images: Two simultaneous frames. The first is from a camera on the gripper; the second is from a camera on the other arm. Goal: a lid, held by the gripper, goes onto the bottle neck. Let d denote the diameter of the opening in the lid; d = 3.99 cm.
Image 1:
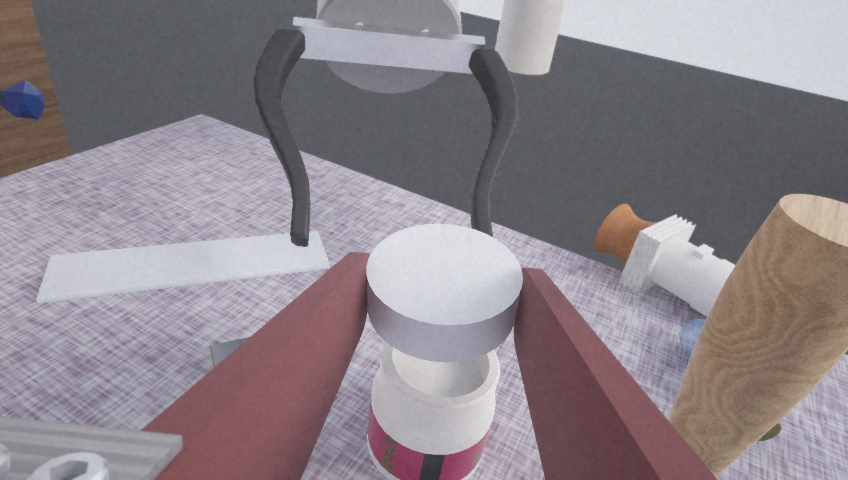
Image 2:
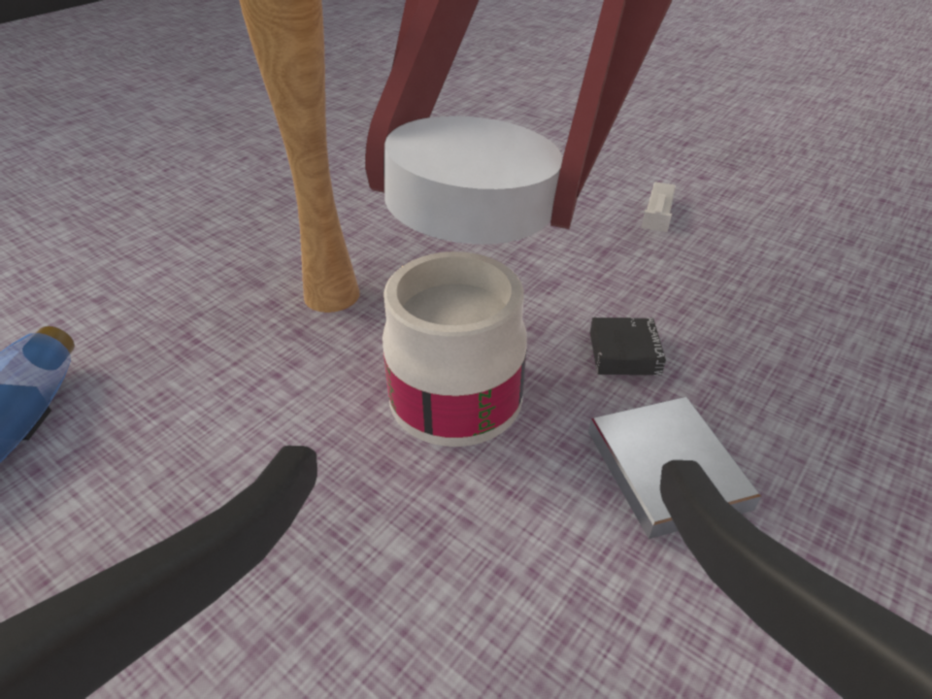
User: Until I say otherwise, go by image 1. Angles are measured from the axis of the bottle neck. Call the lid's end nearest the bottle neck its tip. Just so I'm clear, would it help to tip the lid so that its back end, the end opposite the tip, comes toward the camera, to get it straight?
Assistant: No
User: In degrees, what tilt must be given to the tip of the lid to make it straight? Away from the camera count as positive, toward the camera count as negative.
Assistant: -4°
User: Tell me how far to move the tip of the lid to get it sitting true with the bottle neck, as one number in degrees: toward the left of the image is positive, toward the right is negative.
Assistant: 4°
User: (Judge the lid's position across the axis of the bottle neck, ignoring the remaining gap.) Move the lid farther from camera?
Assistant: Yes
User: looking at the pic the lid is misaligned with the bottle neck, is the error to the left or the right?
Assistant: to the left
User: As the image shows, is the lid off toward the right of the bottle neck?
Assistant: No
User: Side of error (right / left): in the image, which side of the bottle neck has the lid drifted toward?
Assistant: Left
